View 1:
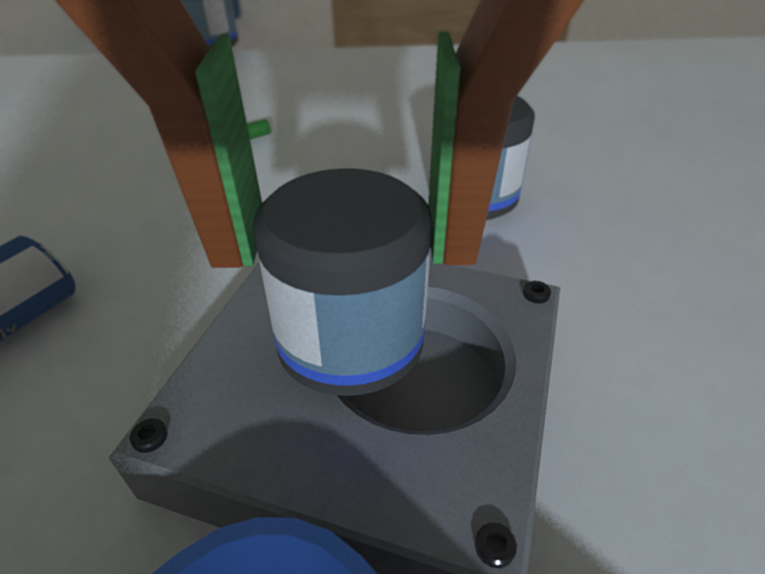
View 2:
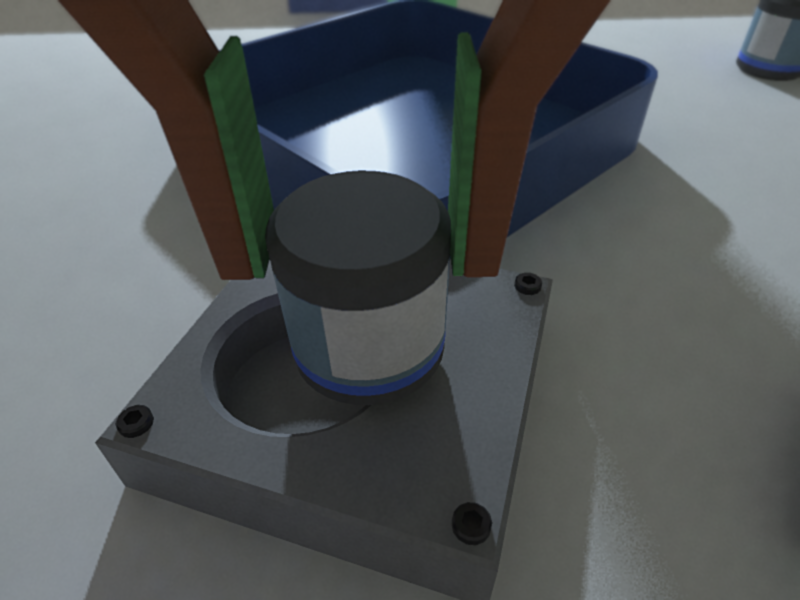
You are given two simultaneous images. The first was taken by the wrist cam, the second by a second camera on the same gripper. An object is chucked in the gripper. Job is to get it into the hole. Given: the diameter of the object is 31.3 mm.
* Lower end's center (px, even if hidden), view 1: (350, 343)
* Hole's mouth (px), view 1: (419, 350)
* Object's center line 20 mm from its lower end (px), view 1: (346, 270)
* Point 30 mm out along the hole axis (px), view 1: (425, 241)
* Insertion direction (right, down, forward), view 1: [0.01, 0.74, 0.68]
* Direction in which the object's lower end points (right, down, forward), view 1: [0.00, 0.76, 0.65]
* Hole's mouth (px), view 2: (300, 353)
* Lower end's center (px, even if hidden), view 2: (369, 348)
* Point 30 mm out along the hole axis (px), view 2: (278, 240)
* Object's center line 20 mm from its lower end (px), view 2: (363, 278)
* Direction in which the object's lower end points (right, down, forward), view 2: [0.02, 0.71, 0.71]
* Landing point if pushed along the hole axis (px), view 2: (370, 354)
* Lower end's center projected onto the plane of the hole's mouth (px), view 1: (351, 349)

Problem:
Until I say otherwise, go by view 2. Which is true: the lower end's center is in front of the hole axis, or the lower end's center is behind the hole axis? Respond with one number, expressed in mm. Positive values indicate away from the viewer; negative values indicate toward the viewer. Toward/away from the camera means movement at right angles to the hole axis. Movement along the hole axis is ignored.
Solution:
-3

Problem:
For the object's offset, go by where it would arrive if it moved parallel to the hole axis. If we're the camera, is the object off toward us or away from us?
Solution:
toward us
